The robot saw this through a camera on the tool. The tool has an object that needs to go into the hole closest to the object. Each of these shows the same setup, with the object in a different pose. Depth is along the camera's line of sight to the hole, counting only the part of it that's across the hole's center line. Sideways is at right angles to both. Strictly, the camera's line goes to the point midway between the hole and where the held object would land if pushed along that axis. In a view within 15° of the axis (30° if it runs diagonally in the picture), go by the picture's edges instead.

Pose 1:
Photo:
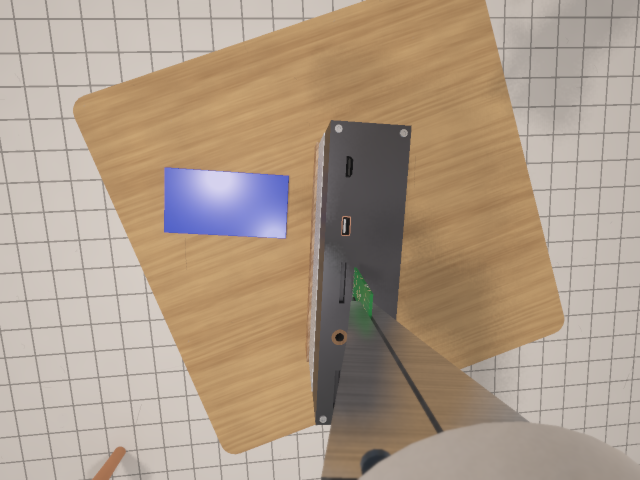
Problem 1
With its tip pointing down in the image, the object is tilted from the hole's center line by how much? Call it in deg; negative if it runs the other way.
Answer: 0
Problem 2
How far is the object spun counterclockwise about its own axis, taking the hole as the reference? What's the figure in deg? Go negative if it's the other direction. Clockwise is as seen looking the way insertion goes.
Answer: 0
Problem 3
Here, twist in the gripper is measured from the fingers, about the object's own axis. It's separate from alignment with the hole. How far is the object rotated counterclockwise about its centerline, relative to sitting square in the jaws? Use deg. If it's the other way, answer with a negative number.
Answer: 0
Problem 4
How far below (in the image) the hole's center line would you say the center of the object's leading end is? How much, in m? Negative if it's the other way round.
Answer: -0.0031
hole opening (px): [342, 282]

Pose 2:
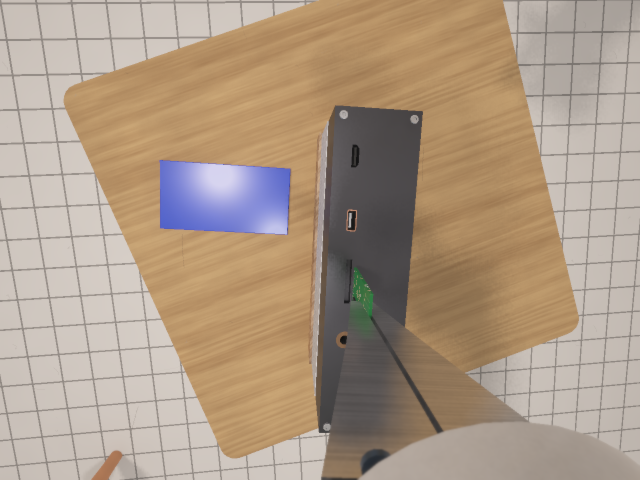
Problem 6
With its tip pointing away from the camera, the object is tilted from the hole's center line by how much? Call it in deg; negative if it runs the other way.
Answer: 2
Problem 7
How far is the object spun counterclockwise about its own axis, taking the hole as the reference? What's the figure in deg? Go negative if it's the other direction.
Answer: 0
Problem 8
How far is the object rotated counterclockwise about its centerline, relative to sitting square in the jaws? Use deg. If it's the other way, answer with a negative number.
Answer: 0
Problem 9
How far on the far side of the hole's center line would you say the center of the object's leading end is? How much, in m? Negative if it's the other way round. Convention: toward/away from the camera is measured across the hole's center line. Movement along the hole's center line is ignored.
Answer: 0.0026
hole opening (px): [348, 281]

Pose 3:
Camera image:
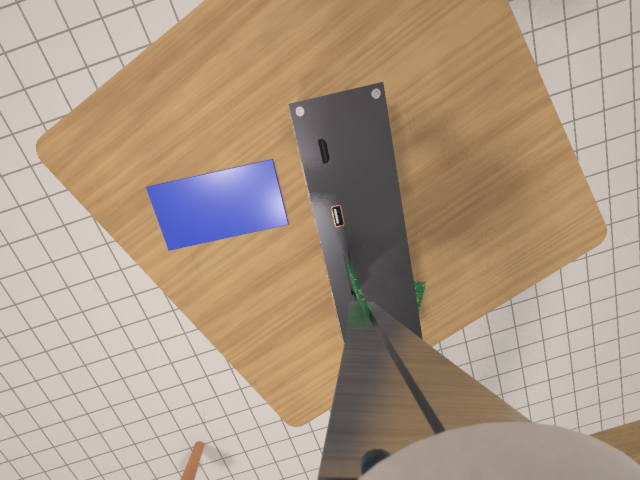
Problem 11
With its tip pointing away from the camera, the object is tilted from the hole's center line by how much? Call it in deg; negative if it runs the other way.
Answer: 0
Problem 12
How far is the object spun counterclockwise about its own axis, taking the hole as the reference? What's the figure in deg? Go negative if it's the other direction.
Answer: 0
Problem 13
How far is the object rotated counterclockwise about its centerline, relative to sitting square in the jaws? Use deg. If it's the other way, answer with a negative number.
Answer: 16
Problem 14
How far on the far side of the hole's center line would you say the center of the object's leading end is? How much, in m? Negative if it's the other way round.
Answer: -0.0002
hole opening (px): [350, 274]

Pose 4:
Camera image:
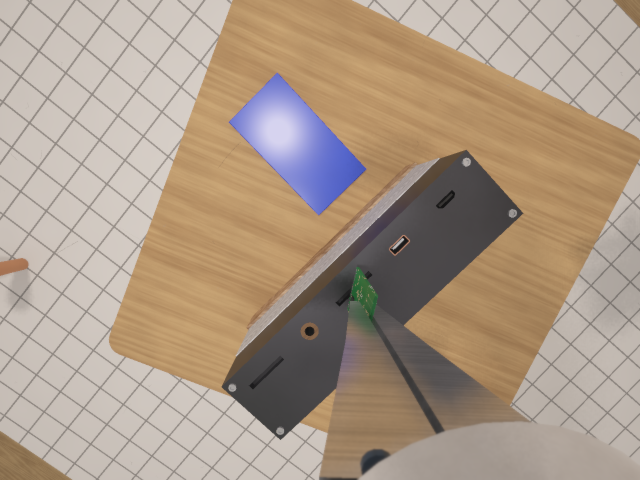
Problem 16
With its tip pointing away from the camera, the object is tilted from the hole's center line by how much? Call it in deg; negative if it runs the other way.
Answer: -1
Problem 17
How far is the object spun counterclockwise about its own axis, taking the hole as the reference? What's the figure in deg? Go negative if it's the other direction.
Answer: 34
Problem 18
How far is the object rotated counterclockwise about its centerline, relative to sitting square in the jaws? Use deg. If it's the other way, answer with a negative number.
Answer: -8
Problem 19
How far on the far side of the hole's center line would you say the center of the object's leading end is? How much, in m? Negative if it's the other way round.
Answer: -0.0026
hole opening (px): [353, 288]

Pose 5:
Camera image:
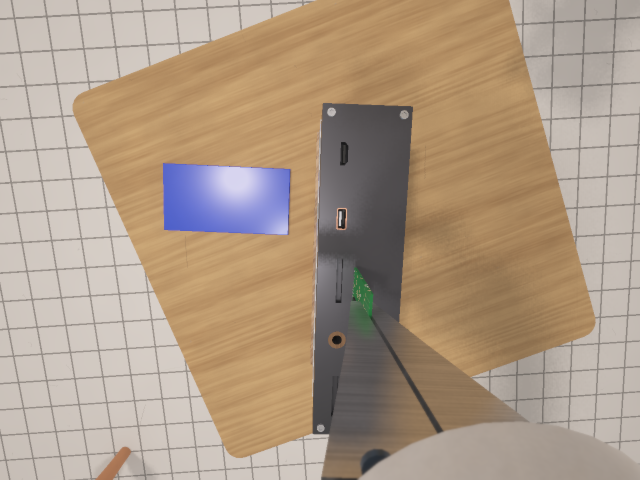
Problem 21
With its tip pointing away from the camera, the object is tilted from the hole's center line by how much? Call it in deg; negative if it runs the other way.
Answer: 0
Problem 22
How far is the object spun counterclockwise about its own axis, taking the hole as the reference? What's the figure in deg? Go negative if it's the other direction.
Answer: -1
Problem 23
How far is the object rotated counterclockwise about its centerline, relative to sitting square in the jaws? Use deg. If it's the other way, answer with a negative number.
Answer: 0
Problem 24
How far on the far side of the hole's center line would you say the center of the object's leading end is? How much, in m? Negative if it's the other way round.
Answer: 0.0059
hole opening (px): [339, 280]

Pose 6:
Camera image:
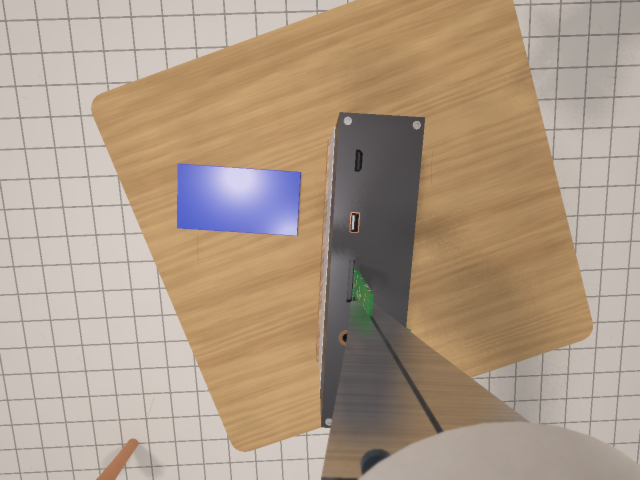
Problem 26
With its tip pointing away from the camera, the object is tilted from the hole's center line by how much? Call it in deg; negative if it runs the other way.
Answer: 0
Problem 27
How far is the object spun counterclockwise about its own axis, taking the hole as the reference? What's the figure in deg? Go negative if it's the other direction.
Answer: 0
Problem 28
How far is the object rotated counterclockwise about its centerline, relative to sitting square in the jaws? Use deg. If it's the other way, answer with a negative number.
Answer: 0
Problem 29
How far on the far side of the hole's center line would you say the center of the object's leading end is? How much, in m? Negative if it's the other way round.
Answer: 0.0000
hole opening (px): [350, 281]

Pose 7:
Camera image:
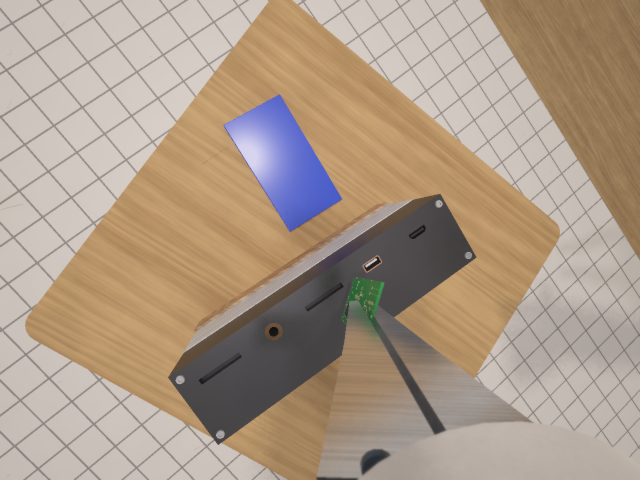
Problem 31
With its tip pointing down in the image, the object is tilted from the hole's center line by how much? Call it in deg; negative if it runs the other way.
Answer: 6
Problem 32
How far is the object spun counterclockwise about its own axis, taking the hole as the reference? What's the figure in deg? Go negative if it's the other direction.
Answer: 39
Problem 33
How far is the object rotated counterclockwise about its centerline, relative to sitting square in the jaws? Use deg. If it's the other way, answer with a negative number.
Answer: -15
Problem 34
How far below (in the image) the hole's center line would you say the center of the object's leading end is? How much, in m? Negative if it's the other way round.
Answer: -0.0022
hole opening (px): [324, 296]

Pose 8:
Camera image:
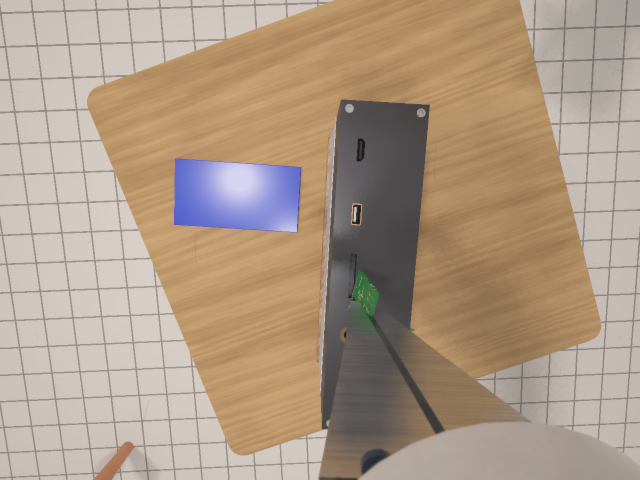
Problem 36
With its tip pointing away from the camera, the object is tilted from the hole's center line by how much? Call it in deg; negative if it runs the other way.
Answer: 1
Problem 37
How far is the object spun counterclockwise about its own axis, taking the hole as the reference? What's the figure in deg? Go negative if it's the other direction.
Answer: -11
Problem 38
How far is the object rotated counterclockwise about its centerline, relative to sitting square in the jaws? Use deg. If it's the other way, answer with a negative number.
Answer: -11
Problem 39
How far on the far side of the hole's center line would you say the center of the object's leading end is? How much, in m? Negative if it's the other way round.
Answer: 0.0063
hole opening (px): [352, 276]
